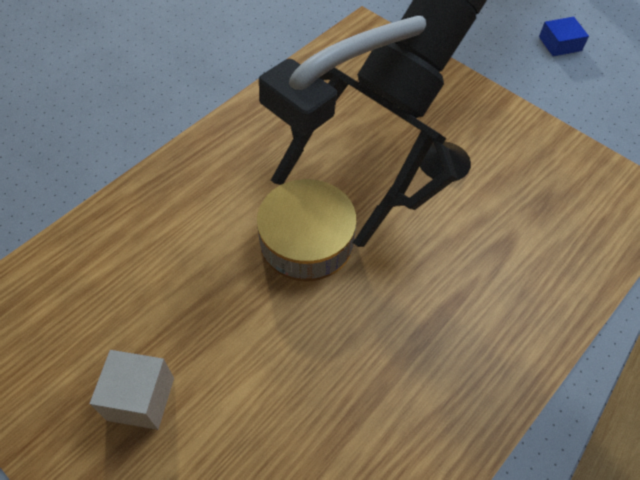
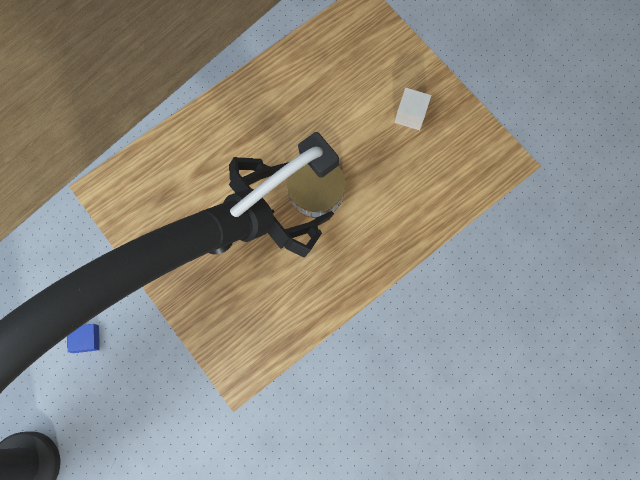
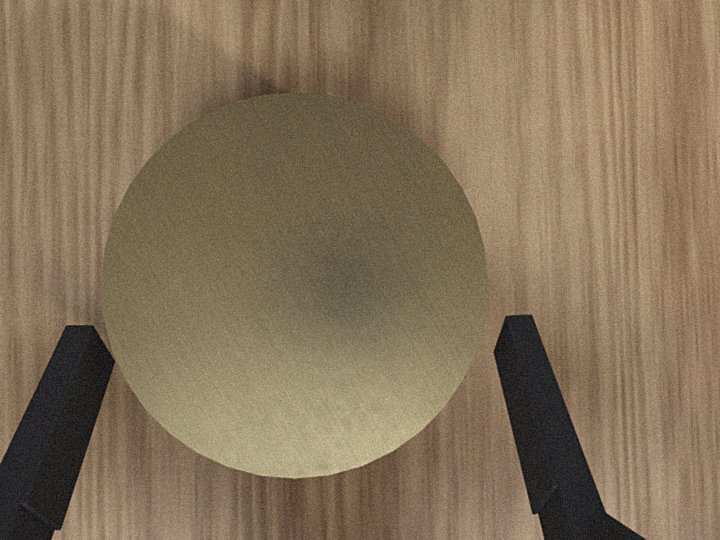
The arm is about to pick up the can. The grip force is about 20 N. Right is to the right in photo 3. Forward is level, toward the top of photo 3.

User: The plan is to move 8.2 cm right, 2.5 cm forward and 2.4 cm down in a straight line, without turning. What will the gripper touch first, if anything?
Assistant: The can
